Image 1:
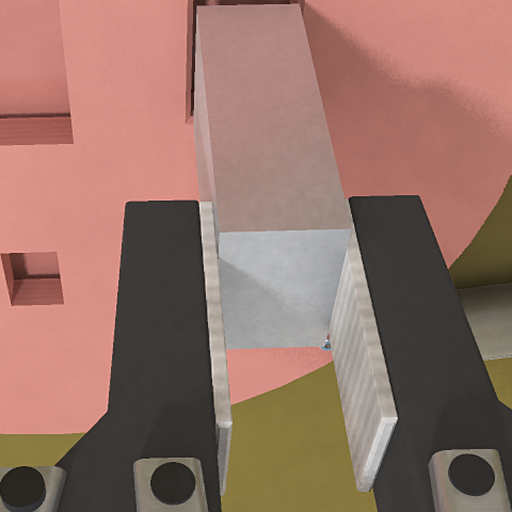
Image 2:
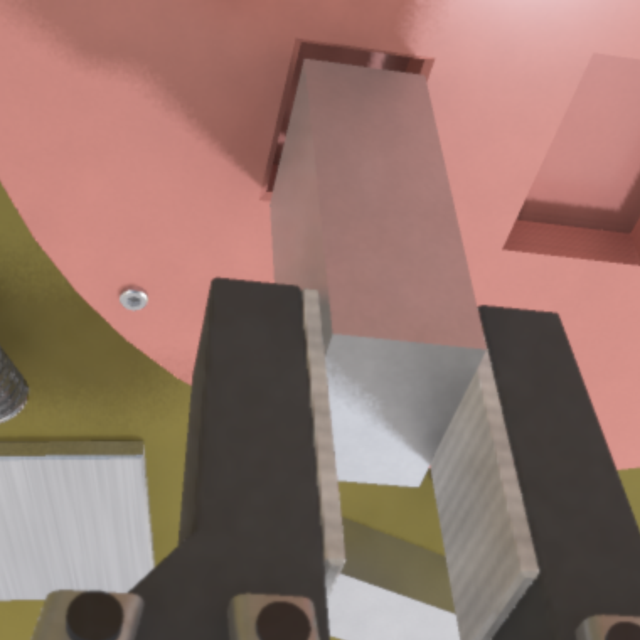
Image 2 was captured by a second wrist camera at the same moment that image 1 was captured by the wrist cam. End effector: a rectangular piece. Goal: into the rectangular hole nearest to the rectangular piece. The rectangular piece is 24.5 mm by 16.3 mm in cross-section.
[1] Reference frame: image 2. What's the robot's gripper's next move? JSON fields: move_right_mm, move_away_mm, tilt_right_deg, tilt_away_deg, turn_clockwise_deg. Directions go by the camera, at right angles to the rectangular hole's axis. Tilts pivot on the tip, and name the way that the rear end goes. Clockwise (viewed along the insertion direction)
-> {"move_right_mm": 0.0, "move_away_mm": 0.0, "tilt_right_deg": 0, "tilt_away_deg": 0, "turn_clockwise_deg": 0}
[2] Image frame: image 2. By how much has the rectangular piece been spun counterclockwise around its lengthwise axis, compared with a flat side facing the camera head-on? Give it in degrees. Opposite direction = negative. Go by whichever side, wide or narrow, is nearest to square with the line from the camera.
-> -20
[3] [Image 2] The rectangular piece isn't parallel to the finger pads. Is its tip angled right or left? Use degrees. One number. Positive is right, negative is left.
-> 0
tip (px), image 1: (243, 69)
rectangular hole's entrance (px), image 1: (241, 60)
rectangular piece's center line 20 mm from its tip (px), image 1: (254, 147)
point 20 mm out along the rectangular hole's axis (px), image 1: (253, 137)
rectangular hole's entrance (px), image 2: (342, 133)
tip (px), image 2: (343, 143)
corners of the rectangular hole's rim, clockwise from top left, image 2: (301, 45), (426, 63), (377, 209), (266, 195)
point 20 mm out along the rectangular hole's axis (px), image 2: (354, 227)
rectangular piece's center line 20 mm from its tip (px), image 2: (356, 239)
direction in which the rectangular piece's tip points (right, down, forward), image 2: [-0.03, -0.77, 0.64]
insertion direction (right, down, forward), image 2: [-0.03, -0.77, 0.64]
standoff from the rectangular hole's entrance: 2.3 mm
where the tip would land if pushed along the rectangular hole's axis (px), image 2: (342, 133)
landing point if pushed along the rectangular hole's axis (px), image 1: (241, 60)
